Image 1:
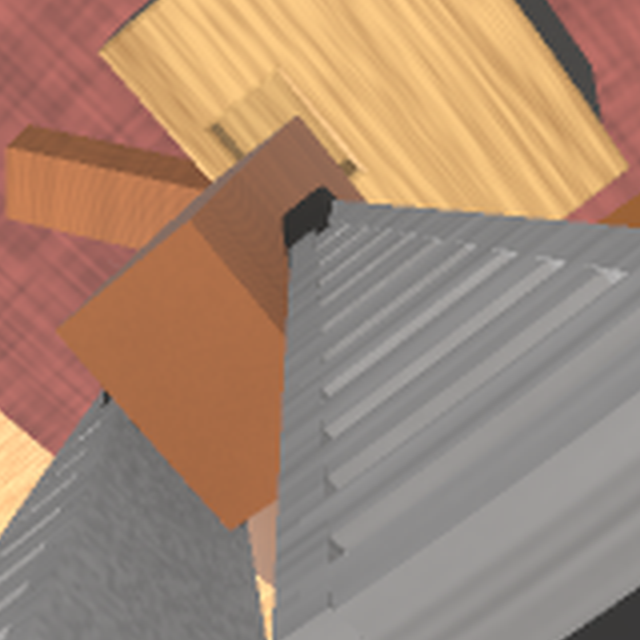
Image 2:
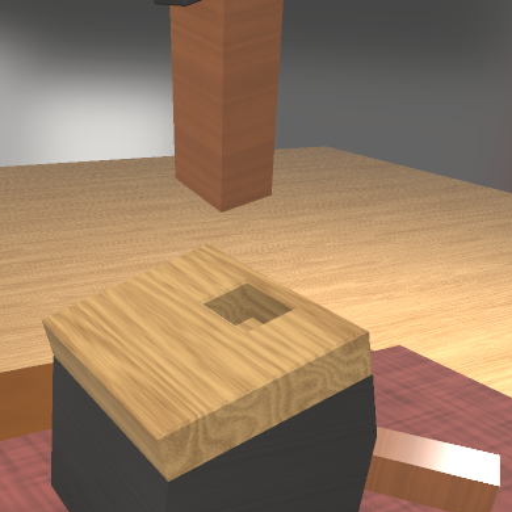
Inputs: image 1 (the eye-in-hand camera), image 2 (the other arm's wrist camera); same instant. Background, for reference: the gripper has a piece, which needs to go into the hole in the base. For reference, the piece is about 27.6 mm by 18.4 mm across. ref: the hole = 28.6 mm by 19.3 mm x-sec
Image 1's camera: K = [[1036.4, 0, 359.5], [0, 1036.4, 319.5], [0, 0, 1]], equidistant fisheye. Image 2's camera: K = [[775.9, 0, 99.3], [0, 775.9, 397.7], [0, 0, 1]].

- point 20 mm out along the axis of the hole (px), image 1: [290, 172]
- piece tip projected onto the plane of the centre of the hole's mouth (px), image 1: [291, 149]
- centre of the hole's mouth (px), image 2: [246, 304]
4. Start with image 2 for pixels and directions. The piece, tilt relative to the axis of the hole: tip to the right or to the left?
left
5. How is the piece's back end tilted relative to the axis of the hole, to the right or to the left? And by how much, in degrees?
right, 10 degrees
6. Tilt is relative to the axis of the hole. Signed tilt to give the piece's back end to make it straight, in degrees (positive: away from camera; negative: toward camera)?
+6°
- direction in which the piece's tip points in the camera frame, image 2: [0.09, 0.73, 0.67]
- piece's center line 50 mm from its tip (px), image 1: [264, 283]
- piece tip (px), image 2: [222, 186]
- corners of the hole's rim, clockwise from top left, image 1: [209, 128], [278, 72], [359, 171], [292, 224]
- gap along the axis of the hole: 44 mm
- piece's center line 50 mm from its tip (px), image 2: [224, 20]
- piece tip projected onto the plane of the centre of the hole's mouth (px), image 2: [242, 304]
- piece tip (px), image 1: [306, 206]
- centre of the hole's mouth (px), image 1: [285, 149]
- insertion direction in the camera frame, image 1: [-0.12, -0.38, 0.92]
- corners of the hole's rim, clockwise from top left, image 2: [202, 301], [246, 280], [293, 307], [246, 330]
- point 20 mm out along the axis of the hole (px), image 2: [237, 253]
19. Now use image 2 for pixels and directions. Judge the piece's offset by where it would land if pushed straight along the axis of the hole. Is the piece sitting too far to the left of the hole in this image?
Yes
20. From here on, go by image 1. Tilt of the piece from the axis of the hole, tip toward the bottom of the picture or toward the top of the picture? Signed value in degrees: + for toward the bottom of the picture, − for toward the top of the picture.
5
